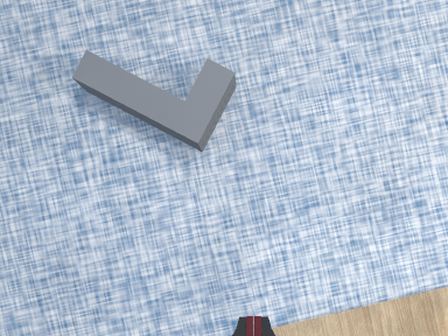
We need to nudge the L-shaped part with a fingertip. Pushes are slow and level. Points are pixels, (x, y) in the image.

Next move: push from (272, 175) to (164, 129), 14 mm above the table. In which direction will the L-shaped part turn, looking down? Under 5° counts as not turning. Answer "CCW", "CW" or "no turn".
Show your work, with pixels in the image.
In the image, it goes mostly left.
The center of mass is at (163, 100).
The push's line passes below the center of mass.
Pushing left, below the center of mass, turns it clockwise.
Answer: CW
